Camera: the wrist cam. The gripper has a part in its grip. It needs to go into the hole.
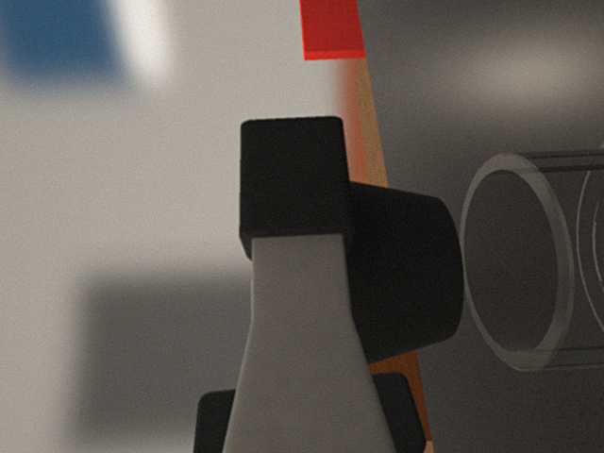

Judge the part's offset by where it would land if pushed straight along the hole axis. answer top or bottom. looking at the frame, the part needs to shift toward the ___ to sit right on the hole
top
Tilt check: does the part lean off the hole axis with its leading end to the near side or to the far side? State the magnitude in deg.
0 degrees
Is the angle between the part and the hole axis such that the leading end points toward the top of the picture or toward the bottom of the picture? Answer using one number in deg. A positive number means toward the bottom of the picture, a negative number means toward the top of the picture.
0
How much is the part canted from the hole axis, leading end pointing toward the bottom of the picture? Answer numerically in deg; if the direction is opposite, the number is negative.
0
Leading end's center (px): (435, 267)
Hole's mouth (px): (500, 259)
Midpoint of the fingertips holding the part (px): (296, 207)
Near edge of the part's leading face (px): (463, 265)
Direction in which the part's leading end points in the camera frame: [1.00, -0.05, 0.01]
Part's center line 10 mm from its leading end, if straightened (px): (378, 270)
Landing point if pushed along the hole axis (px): (503, 263)
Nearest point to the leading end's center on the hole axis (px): (433, 263)
